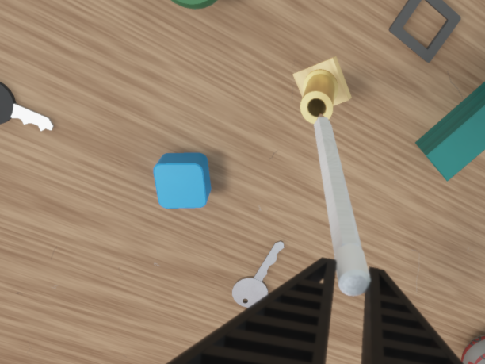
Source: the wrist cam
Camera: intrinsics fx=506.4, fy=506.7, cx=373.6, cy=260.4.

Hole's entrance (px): (316, 107)
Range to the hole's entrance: 27.3 cm
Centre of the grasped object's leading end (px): (320, 114)
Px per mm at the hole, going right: 2.0
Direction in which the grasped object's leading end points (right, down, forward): [-0.15, -0.54, 0.83]
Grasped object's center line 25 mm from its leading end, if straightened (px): (317, 128)
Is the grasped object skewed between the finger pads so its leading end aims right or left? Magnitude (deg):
9° left
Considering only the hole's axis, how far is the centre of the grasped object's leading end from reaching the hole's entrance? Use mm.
Can't tell exactly from nearly end-on: about 0 to 17 mm. A look from the side would help.
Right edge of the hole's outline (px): (325, 107)
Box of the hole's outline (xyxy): [307, 98, 325, 117]
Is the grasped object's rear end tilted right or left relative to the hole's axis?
Right
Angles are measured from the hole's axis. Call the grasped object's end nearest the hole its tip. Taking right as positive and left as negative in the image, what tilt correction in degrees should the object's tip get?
6°
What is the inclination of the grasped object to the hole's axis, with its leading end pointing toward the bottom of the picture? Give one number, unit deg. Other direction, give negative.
-2
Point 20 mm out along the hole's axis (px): (314, 118)
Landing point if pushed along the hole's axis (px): (321, 108)
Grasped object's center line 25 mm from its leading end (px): (323, 130)
